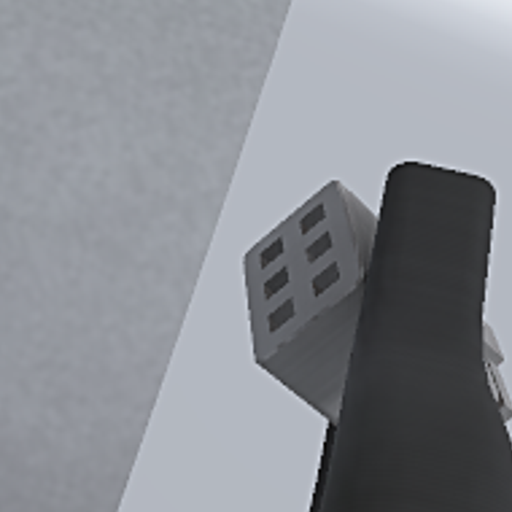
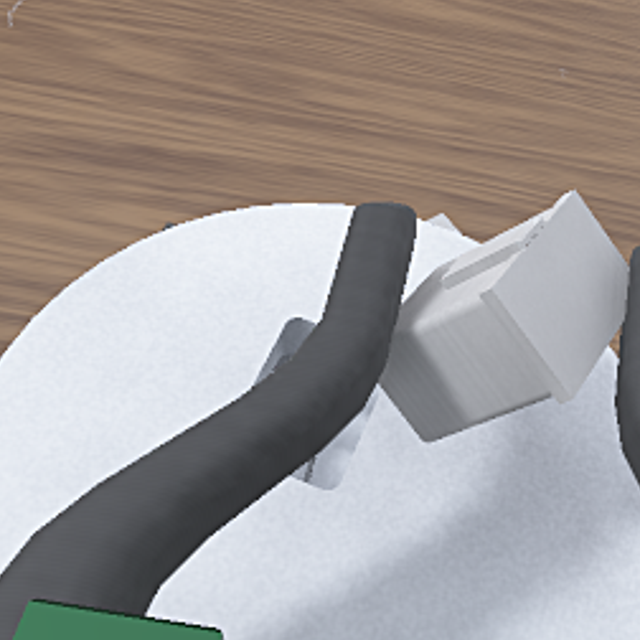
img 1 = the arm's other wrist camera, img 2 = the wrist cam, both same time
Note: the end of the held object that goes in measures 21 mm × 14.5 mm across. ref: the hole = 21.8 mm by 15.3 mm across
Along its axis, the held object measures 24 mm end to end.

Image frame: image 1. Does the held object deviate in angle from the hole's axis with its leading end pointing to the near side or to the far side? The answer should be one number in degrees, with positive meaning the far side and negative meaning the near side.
-22.6
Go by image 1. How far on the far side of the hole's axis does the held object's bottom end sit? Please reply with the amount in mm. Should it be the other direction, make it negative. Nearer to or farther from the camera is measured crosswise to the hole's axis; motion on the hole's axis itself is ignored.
12.9
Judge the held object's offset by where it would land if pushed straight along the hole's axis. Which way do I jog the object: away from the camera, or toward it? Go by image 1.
toward
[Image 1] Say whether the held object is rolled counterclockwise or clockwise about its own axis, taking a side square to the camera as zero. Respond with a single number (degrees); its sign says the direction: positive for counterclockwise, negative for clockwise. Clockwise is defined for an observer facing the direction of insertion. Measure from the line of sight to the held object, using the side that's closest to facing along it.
19.5
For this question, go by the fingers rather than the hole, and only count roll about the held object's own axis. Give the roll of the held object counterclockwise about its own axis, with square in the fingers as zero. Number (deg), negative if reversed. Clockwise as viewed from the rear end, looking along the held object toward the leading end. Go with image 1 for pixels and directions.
-25.8
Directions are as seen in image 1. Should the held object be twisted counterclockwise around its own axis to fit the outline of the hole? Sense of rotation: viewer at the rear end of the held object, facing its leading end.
yes
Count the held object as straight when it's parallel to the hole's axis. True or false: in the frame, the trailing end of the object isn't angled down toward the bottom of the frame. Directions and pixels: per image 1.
False
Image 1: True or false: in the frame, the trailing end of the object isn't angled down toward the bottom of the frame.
False
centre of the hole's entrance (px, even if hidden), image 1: [216, 185]
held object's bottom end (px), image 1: [297, 265]
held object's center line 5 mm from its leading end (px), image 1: [329, 293]
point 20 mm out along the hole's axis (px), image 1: [418, 256]
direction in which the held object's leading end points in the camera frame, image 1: [-0.63, -0.59, -0.51]
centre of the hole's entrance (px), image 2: [312, 399]
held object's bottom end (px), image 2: [432, 352]
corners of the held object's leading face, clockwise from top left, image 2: [438, 263], [502, 349], [426, 448], [353, 354]
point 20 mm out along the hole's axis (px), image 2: [334, 316]
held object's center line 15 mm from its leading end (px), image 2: [516, 314]
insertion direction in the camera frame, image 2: [-0.26, 0.59, 0.76]
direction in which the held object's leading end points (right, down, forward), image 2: [-0.70, 0.36, 0.62]
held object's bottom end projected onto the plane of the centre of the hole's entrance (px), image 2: [416, 393]
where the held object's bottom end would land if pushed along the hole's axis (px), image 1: [198, 231]
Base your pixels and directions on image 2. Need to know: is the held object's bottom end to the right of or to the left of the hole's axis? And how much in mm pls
right, 12.5 mm
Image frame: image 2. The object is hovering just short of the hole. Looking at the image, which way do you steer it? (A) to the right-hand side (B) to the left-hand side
B
